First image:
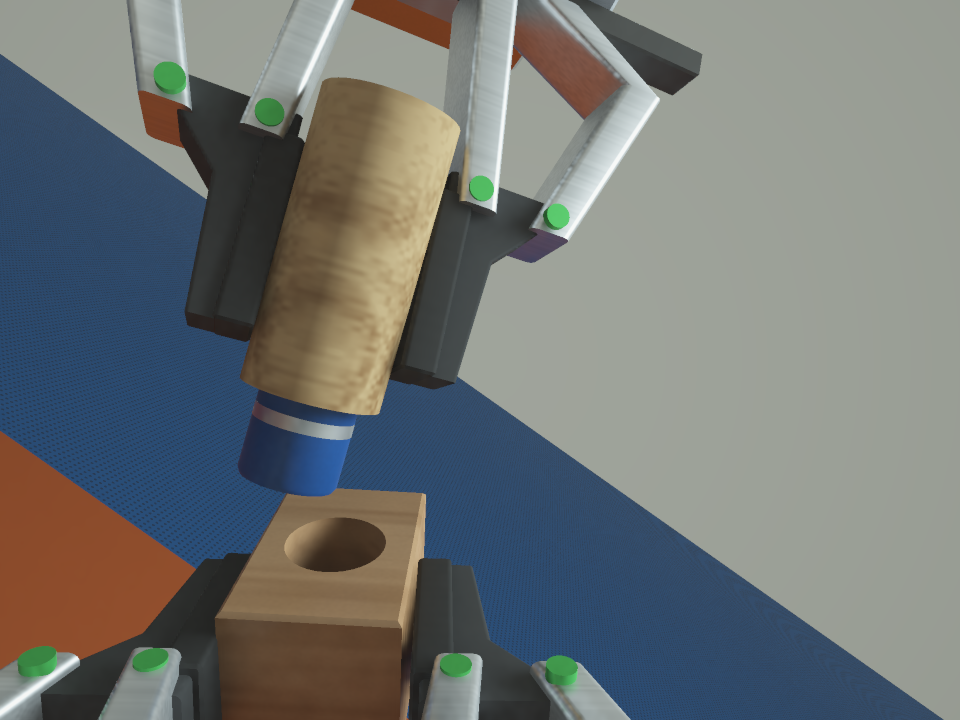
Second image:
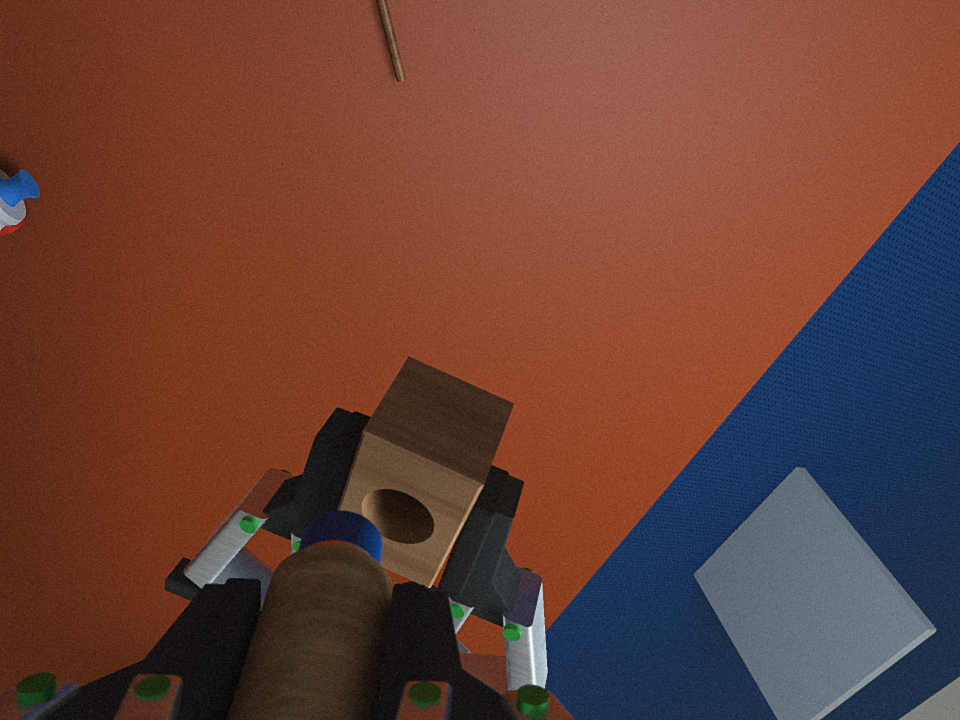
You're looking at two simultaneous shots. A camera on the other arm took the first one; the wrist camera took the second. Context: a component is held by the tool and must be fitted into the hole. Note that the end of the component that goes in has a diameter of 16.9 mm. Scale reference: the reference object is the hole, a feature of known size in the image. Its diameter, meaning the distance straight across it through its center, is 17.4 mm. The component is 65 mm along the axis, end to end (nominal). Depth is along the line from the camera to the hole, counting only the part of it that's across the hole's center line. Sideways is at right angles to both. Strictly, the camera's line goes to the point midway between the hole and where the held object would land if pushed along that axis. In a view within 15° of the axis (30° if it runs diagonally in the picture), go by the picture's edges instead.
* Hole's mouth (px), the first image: (335, 543)
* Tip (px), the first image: (286, 479)
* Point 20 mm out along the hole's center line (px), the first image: (335, 437)
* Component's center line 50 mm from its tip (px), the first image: (367, 195)
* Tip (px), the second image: (342, 540)
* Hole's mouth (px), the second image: (397, 517)
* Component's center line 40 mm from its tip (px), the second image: (309, 704)
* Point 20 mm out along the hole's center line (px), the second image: (362, 589)
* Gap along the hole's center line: 12 mm
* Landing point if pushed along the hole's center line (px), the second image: (364, 501)
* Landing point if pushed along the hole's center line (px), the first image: (288, 539)

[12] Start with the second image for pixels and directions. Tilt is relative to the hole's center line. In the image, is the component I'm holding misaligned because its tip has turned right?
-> No

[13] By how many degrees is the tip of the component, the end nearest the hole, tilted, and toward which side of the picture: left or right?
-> 12° to the left

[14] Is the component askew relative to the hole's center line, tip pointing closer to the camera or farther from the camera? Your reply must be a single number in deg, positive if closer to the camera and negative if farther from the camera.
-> -16

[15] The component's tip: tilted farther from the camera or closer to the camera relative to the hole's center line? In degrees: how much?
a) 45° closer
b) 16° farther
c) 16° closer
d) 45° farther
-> b
